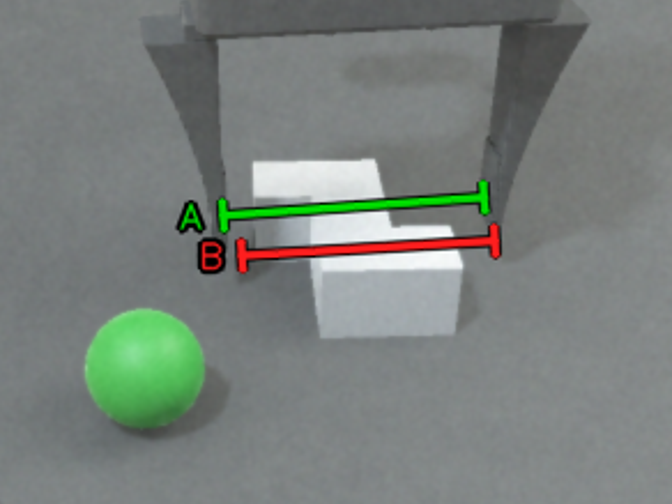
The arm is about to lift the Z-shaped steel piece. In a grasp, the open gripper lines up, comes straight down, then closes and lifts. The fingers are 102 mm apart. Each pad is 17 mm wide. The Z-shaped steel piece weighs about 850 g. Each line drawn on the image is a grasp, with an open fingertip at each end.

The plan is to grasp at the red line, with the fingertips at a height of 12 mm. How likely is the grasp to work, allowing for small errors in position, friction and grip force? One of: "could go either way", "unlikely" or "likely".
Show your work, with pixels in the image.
Open fingertips: (242, 255) and (494, 240)
Way in: clear.
The fingers overlap it by 18 mm from their tips.
Width at the pads: 28 mm
Once gripped, the pads press on it head-on.
Weight: about 850 g
Center of mass: (348, 244), 1 mm horizontally from the middle of where it's gripped
The pads can hold that.
Answer: likely
